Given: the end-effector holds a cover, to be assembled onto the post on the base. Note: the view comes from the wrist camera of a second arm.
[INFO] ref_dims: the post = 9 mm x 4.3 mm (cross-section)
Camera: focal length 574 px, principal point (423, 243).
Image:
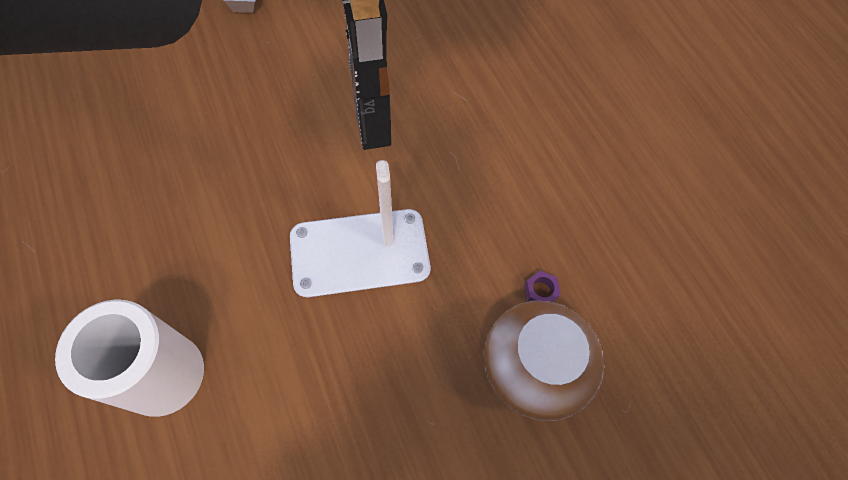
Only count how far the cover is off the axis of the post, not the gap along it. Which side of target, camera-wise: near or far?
Far.
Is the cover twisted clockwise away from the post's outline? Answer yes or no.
No
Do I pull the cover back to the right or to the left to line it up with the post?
right
